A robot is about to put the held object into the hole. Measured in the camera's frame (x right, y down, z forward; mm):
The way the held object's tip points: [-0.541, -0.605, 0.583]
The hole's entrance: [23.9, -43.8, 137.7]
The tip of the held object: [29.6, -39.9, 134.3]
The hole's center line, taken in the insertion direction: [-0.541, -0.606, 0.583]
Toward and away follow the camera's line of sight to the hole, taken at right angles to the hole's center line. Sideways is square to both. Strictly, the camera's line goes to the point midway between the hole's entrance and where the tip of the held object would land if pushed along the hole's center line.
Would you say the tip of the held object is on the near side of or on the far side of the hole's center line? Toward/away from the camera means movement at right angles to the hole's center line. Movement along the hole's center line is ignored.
Far side

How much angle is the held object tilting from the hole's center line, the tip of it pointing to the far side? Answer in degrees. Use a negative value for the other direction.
0

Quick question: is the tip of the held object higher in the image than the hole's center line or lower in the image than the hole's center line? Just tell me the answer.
Higher
